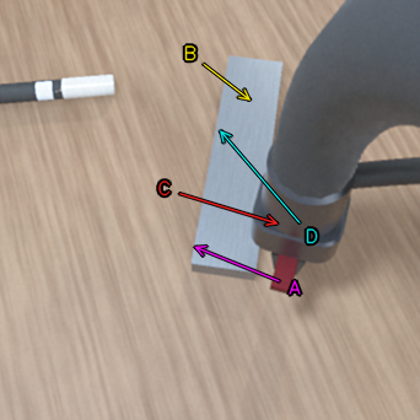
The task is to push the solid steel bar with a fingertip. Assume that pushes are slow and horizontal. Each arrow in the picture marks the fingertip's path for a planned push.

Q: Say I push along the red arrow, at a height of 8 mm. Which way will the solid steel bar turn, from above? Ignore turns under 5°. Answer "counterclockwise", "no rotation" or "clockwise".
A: counterclockwise
